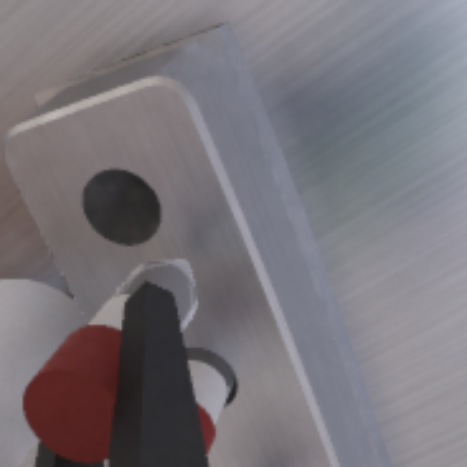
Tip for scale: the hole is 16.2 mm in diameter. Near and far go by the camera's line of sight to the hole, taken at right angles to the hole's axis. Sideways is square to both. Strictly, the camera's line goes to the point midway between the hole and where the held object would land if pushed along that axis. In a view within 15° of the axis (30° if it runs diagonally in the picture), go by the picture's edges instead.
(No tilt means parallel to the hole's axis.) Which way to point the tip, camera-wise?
Toward the camera.
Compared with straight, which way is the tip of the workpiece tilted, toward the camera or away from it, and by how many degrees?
Away from the camera, 4°
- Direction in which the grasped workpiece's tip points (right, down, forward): [0.37, -0.51, 0.78]
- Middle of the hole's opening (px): [121, 208]
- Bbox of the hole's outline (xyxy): [82, 169, 161, 245]
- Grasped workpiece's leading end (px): [182, 267]
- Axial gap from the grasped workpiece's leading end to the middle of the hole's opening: 4.0 mm
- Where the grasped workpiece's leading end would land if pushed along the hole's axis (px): [188, 257]
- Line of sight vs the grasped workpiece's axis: 31°
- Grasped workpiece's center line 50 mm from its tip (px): [74, 415]
